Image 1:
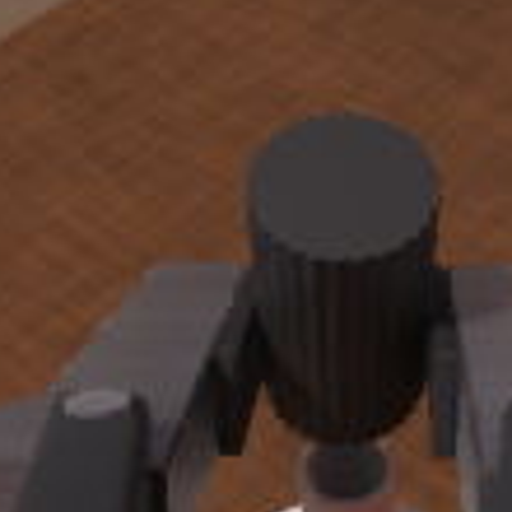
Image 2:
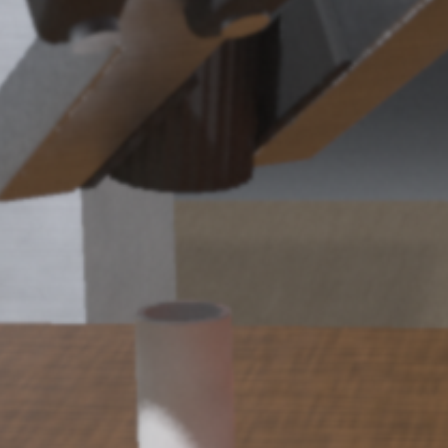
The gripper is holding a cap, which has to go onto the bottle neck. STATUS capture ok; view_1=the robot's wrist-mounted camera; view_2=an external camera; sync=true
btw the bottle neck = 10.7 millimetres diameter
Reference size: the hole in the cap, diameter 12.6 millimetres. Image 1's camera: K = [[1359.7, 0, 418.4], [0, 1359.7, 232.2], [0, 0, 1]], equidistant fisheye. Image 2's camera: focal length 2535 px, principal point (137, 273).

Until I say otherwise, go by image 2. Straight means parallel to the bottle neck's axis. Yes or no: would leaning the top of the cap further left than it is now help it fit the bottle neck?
yes
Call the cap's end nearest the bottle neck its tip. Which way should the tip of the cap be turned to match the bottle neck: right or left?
Right
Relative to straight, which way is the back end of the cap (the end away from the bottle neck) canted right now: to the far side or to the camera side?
Camera side
